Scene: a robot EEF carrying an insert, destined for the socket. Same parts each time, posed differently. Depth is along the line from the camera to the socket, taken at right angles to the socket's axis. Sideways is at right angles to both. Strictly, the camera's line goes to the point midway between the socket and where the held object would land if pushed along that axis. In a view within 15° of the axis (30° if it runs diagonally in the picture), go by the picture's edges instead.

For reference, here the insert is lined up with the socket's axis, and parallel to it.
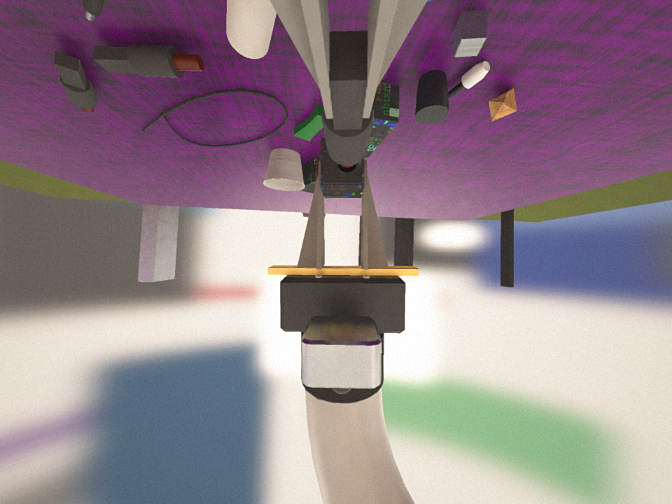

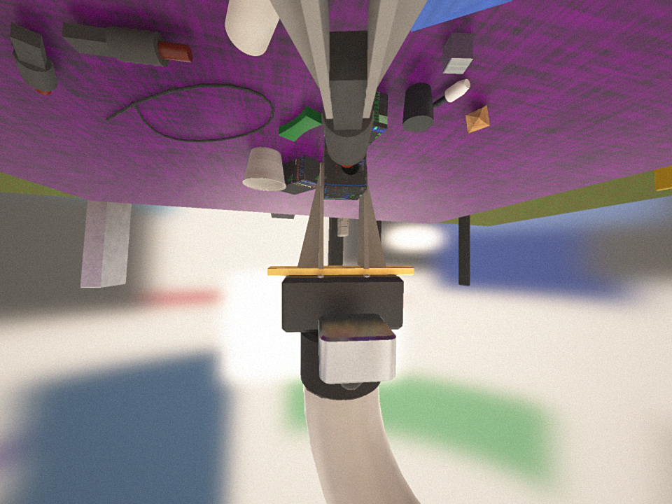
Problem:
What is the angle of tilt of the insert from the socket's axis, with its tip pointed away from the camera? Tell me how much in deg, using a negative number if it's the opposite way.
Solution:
3
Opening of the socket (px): (350, 165)
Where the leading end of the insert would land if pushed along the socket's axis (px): (344, 165)

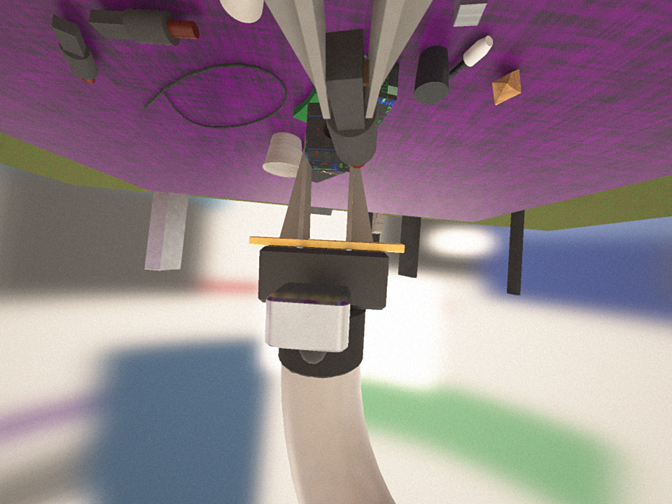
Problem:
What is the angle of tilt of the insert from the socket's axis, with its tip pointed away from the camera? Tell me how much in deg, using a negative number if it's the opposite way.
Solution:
-1
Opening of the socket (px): (333, 128)
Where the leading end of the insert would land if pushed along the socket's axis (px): (357, 160)

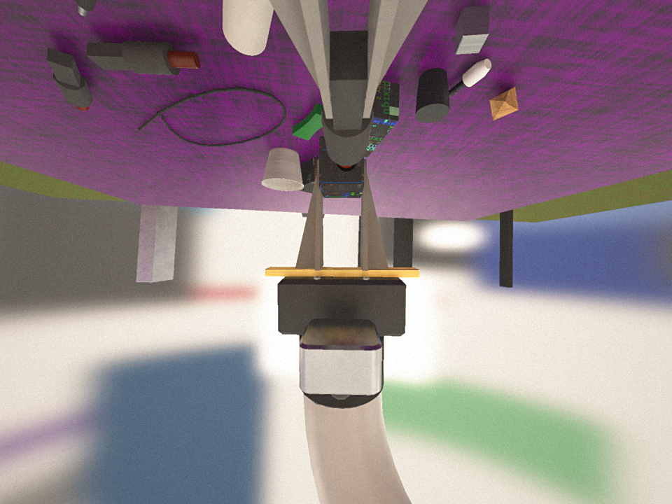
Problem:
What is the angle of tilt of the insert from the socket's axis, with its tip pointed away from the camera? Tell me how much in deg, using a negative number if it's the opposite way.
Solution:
0
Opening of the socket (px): (346, 161)
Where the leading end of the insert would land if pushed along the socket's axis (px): (346, 160)

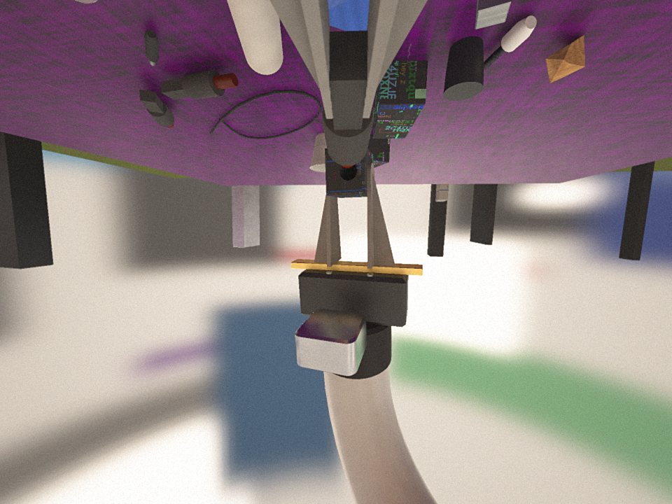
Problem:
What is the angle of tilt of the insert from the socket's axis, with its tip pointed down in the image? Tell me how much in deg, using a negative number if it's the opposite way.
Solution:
8
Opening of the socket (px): (348, 171)
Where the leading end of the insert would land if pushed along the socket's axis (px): (353, 163)

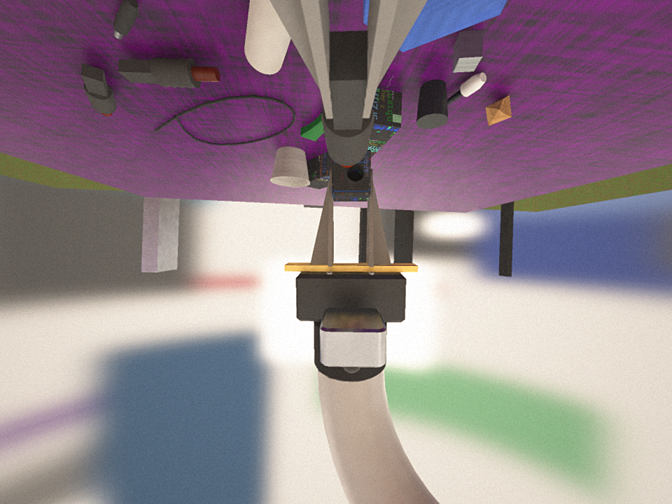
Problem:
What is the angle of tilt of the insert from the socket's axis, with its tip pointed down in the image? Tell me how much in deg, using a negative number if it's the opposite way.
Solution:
2
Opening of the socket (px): (355, 172)
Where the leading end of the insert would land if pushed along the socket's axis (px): (347, 170)

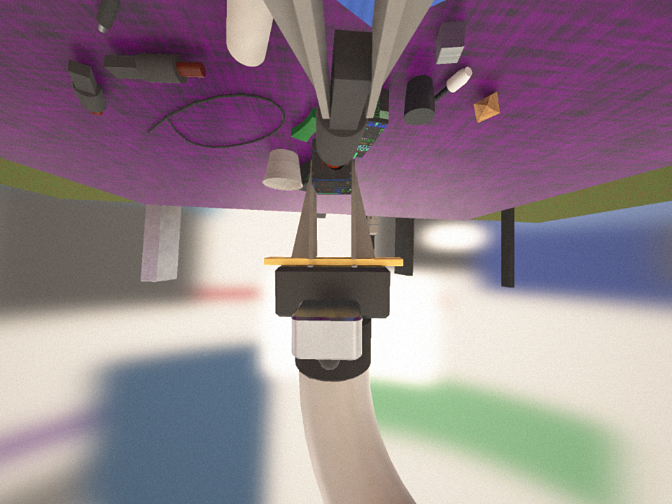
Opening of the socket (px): (336, 161)
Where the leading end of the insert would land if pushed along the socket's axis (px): (335, 170)
